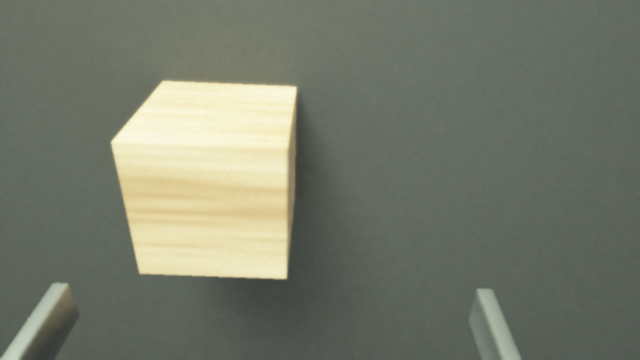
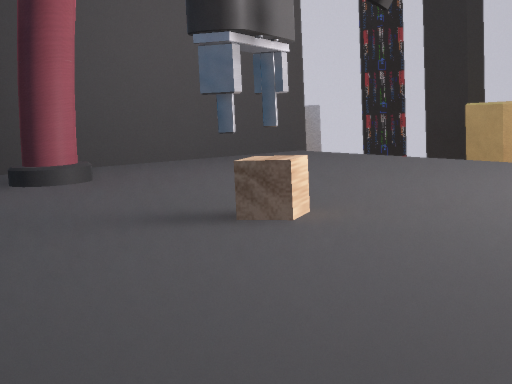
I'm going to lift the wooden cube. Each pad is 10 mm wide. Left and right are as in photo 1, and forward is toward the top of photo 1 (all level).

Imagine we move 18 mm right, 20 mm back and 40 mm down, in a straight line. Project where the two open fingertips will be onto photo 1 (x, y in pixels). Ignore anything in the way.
(209, 248) and (485, 252)

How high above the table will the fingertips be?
19 mm

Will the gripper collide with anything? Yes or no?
Yes
